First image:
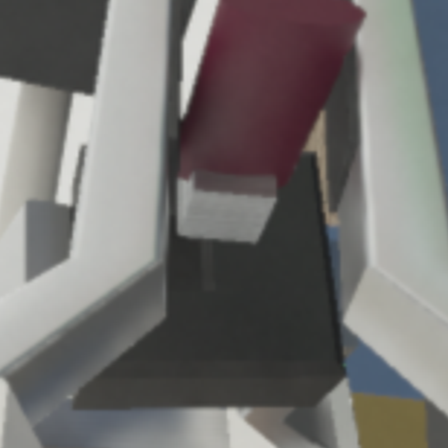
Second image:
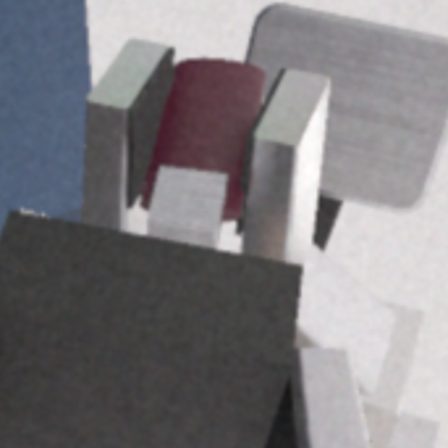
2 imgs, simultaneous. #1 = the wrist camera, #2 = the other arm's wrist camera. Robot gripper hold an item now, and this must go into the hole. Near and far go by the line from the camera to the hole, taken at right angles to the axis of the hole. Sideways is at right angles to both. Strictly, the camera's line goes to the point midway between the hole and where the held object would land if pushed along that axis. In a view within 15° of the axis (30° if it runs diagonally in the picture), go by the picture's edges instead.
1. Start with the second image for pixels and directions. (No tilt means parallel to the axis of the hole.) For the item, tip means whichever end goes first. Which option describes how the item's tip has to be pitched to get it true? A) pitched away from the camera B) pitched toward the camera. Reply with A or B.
B

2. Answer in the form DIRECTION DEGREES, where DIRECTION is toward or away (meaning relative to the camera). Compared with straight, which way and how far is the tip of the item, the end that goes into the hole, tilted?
away 6

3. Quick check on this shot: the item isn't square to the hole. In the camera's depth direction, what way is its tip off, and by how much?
Away from the camera, 6°

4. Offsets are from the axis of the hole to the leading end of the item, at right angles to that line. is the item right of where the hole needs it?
no

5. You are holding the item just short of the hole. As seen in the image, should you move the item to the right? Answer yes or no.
Yes

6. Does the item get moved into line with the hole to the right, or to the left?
right
